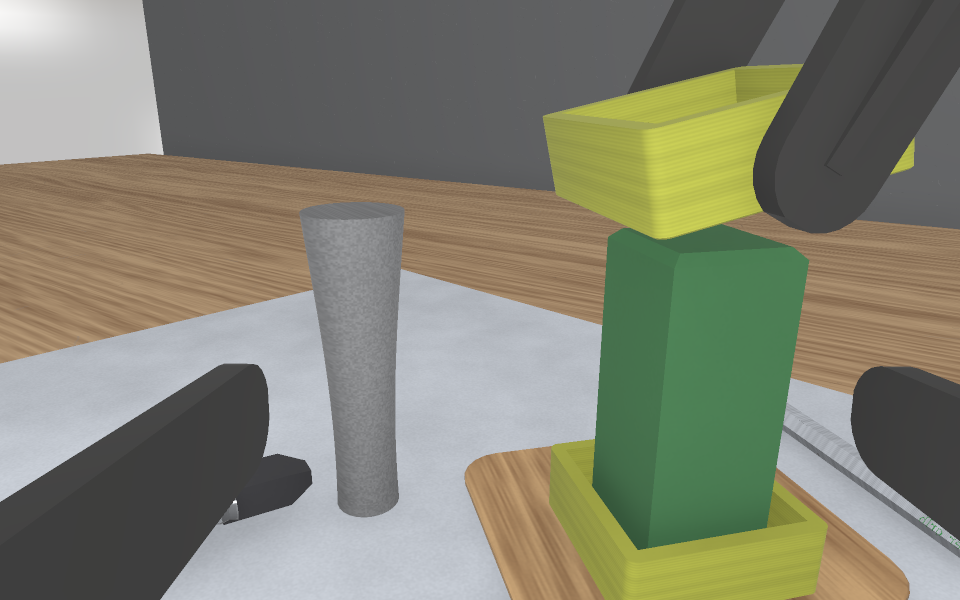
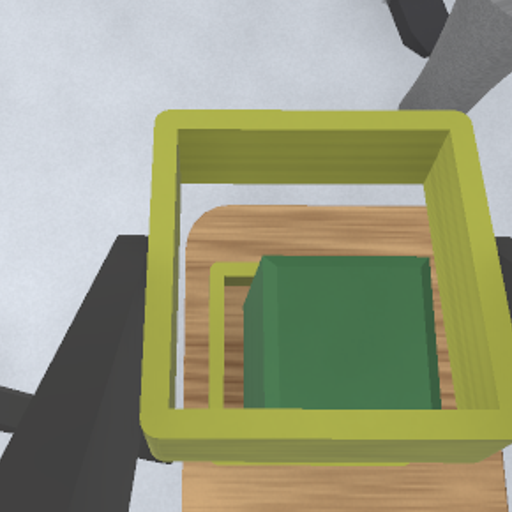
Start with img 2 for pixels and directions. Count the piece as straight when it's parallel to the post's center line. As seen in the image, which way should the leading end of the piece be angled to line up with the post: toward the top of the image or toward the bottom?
top
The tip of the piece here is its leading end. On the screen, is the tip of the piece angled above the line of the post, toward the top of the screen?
No
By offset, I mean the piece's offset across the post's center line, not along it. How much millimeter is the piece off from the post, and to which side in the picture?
7.5 mm to the left
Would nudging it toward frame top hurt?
Yes
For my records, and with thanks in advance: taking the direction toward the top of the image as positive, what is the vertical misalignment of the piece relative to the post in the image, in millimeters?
+4.5 mm
